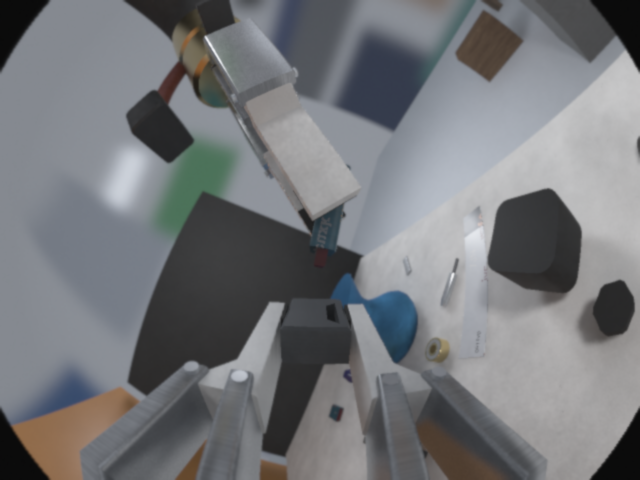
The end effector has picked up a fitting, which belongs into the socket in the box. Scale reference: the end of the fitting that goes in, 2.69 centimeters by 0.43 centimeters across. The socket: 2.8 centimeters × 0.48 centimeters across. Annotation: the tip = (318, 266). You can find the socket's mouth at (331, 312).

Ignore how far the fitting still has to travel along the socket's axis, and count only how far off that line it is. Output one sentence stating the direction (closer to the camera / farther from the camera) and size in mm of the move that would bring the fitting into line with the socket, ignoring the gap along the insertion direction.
Move it 3 mm closer to the camera.
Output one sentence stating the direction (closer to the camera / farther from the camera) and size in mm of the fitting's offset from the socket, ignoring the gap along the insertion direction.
The fitting is 3 mm farther from the camera.
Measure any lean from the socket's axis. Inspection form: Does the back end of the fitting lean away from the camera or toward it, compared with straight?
The back end leans 10.8° away from the camera.
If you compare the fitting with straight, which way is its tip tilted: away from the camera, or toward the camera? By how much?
Toward the camera, 10.8 degrees
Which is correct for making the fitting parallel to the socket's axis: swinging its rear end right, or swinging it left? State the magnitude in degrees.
Left, 9.8°
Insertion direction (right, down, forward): [-0.02, 1.00, 0.02]
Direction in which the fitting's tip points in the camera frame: [-0.20, 0.97, -0.16]
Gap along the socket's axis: 20 mm
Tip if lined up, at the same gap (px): (333, 267)
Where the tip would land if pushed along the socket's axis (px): (317, 309)
